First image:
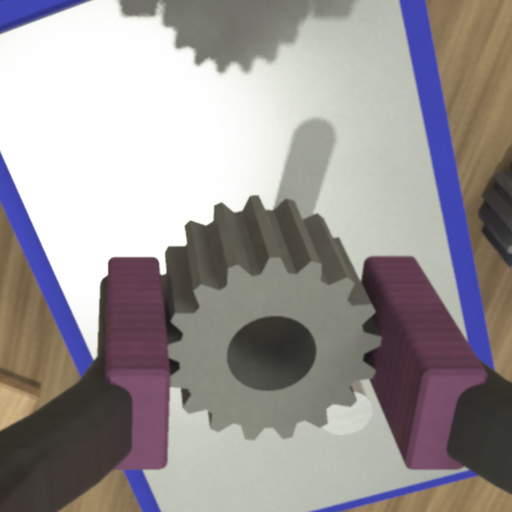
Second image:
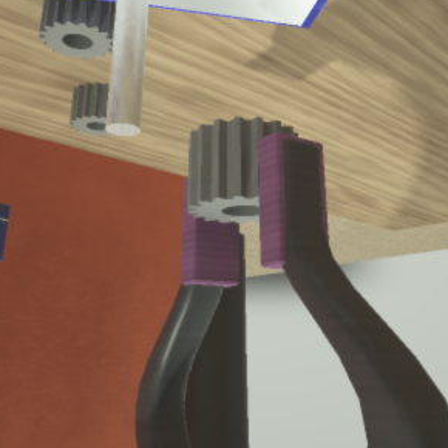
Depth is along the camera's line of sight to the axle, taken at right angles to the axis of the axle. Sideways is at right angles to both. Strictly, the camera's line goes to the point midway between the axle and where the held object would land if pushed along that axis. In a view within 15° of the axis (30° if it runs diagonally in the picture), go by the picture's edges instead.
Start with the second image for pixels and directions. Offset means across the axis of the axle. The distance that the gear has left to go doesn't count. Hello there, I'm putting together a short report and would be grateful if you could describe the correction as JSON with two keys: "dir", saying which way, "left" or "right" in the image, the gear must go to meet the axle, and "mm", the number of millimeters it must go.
{"dir": "left", "mm": 27.0}
